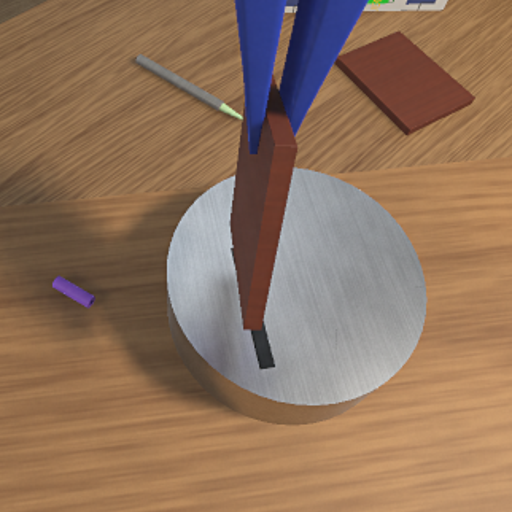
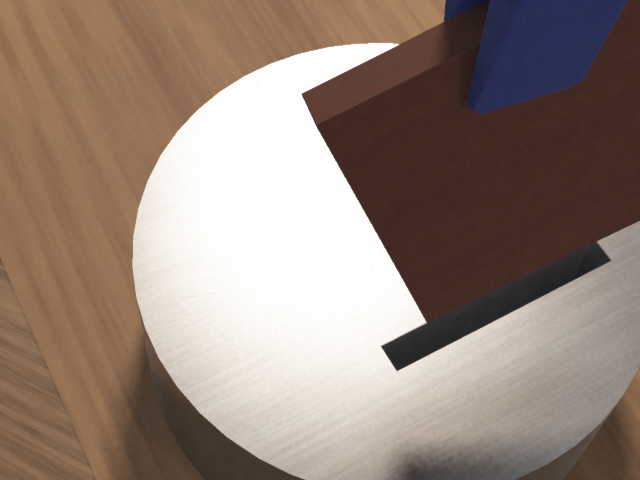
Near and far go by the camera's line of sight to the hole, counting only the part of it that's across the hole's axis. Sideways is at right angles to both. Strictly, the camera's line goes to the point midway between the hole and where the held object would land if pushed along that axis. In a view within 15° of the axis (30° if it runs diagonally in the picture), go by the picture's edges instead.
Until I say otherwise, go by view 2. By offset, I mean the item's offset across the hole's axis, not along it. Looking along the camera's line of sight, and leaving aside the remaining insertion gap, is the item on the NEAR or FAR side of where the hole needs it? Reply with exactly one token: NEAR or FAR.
NEAR

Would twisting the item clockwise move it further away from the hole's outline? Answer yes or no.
Yes

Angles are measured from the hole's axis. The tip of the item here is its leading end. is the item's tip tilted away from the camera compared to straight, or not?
yes

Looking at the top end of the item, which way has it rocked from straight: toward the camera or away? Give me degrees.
Toward the camera, 13.0°

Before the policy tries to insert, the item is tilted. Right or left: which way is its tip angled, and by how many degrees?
Right, 14.9 degrees

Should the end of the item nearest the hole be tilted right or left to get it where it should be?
left

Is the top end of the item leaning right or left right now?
Left

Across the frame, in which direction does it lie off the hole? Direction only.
right

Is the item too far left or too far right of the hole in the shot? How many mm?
Right, 6.0 mm

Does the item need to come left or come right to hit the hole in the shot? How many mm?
Left, 6.0 mm
